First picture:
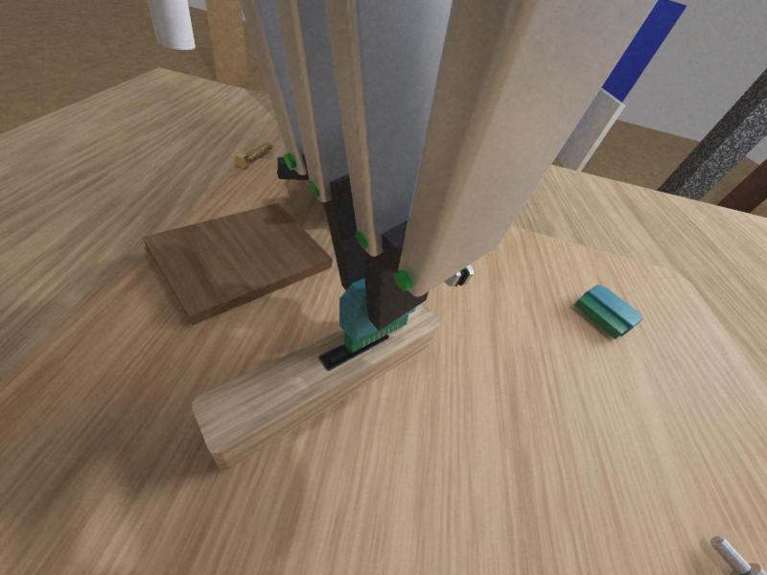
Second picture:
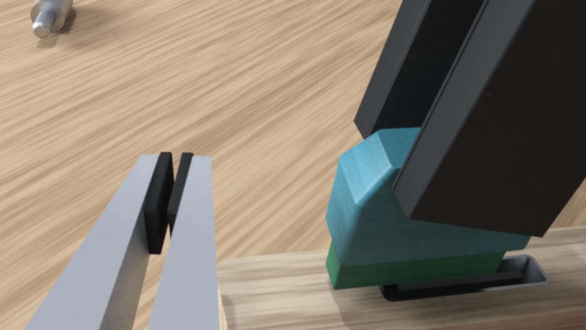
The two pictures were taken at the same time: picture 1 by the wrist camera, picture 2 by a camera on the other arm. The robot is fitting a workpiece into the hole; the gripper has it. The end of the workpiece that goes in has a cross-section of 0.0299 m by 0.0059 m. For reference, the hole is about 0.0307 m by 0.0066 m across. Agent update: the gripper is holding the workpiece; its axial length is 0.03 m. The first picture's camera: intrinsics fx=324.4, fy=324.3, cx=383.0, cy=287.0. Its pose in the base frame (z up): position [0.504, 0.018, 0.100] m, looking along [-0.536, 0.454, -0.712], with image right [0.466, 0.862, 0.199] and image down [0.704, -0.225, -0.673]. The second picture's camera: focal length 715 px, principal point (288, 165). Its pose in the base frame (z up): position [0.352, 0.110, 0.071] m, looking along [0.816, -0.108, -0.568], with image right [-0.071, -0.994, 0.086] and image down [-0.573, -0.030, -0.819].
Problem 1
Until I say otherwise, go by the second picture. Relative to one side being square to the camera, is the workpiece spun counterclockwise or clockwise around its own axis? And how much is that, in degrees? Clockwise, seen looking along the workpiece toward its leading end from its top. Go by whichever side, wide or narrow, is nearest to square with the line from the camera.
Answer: 35° counterclockwise
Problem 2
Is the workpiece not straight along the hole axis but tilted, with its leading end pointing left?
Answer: Yes
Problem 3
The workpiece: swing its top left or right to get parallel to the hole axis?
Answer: Left
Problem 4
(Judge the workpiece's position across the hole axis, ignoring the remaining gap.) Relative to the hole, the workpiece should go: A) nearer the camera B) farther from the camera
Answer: B
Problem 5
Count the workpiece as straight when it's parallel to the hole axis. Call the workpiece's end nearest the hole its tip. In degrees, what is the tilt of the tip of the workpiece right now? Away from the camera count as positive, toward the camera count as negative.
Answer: +8°
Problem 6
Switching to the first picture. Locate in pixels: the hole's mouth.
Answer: (355, 346)
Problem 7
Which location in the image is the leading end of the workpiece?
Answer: (376, 333)
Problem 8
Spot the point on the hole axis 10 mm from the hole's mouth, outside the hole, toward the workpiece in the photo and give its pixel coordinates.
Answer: (358, 333)
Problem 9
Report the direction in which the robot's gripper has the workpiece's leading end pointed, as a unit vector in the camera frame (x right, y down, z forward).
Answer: [-0.10, 0.78, 0.62]
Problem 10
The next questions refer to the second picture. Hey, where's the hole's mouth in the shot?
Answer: (462, 277)
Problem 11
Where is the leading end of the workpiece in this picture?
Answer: (410, 268)
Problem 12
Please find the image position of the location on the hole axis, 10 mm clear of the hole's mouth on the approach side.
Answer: (475, 234)
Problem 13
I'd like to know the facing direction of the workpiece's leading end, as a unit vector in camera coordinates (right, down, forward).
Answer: [-0.12, 0.71, 0.69]
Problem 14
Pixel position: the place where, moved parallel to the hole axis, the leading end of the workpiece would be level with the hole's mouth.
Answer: (408, 280)
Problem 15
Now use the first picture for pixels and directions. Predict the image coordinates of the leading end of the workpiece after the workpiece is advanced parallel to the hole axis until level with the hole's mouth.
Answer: (375, 337)
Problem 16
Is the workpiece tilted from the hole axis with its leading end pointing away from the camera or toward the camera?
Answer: Toward
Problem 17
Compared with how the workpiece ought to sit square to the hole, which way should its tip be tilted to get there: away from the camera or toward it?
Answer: Away from the camera
